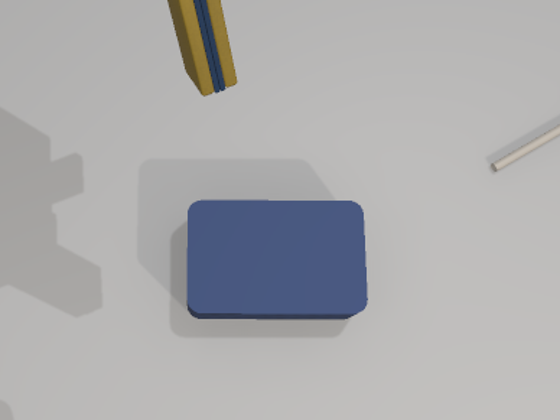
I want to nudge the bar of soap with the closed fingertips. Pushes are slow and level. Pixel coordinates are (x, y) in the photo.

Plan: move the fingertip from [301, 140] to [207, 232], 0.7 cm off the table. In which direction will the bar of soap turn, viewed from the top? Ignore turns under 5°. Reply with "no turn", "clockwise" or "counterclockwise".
counterclockwise
